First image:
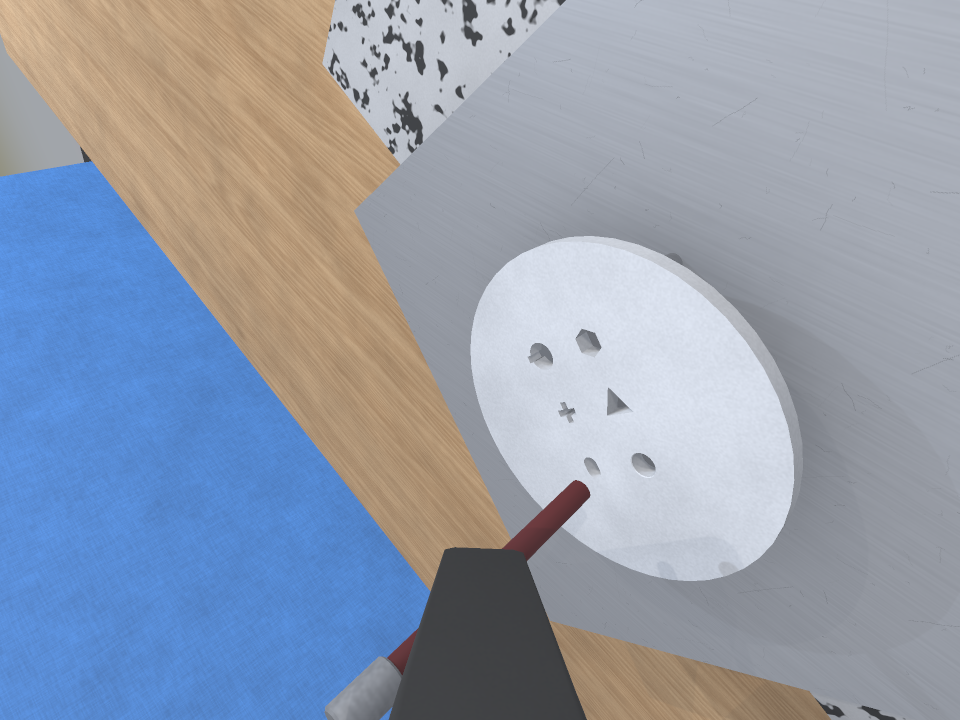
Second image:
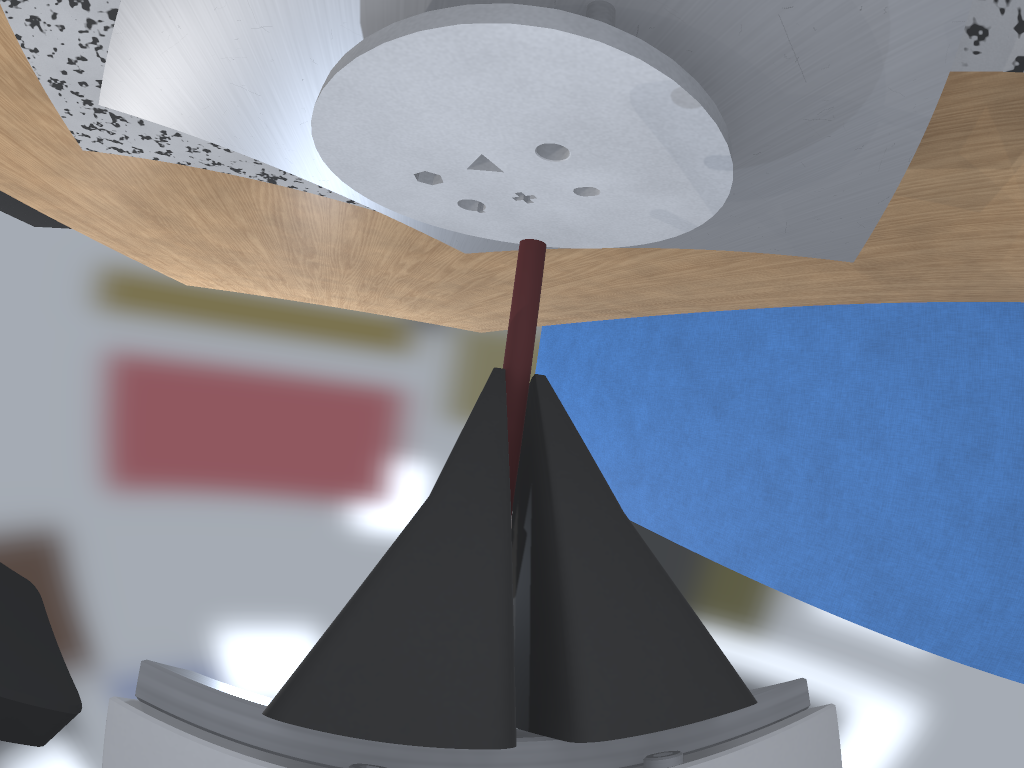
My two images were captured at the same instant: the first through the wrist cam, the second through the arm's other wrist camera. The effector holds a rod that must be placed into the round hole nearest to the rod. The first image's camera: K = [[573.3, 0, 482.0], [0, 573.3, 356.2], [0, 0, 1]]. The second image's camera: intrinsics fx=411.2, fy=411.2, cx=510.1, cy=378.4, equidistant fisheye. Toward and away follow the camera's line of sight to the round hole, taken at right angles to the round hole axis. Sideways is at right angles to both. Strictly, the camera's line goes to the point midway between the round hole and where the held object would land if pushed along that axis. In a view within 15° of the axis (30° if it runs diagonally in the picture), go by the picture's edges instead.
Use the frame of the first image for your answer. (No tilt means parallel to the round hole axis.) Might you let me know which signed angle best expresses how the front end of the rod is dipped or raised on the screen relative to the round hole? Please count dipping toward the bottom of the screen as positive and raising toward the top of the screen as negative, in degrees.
-2°
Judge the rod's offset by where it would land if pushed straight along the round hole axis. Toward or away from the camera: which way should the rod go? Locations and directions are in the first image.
Toward the camera
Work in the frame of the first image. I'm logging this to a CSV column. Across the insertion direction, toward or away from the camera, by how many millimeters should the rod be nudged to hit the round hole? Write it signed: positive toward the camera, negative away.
1.7
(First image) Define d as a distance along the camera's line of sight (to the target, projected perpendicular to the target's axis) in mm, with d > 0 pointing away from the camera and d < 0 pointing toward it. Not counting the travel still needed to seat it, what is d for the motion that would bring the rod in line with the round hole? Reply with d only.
-1.7
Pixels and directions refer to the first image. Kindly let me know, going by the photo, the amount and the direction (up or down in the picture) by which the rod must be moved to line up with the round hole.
Down, 5.6 mm
